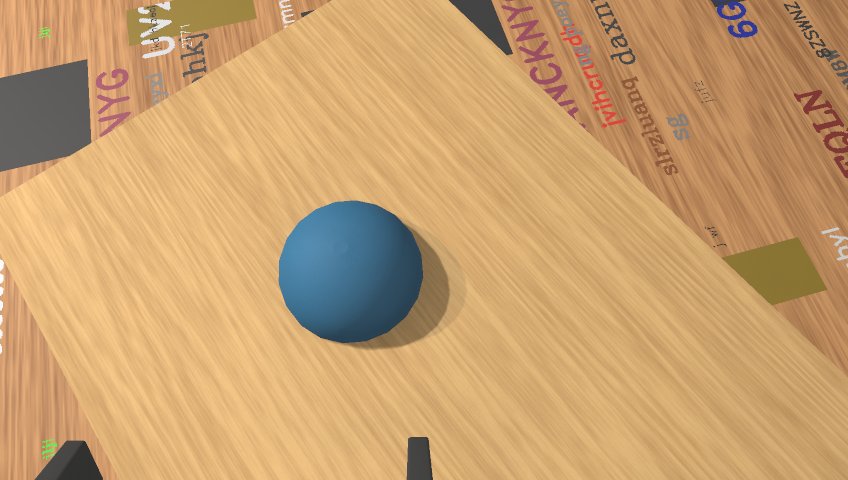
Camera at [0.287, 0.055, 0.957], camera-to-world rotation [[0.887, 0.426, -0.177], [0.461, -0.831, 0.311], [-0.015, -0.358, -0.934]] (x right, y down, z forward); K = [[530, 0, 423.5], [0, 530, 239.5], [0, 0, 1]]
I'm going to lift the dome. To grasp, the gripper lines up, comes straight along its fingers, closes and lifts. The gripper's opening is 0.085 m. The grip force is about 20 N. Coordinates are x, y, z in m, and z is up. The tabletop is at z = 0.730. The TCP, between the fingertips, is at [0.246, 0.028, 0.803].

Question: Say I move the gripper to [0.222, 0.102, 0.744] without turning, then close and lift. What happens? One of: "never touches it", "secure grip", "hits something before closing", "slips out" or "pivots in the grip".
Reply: secure grip

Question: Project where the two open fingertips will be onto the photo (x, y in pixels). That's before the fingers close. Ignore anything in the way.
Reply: [246, 262] and [445, 259]

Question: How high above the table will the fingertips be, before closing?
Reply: 0.014 m

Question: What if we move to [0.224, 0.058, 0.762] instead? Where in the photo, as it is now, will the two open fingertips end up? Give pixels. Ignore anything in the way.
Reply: [167, 349] and [398, 346]

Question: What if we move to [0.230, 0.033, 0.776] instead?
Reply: [116, 422] and [376, 419]
